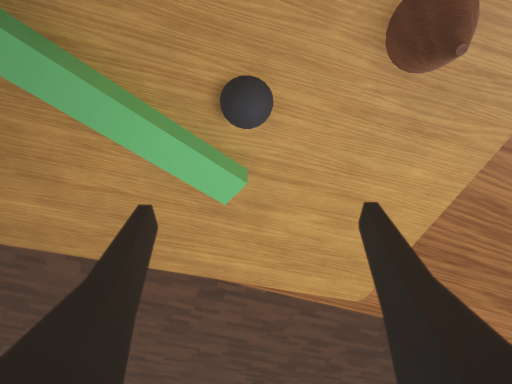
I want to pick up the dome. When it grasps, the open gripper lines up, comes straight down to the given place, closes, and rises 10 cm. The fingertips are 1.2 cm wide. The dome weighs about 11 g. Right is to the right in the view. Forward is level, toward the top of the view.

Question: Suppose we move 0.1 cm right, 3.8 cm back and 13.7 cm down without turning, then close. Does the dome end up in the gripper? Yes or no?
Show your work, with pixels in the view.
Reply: Open fingertips: [209, 122] and [307, 120]
Their height above the table: 1.7 cm
Way in: clear.
The fingers overlap it by 0.4 cm from their tips.
They meet a corner or a slope.
That's too steep for friction to hold.
Answer: No
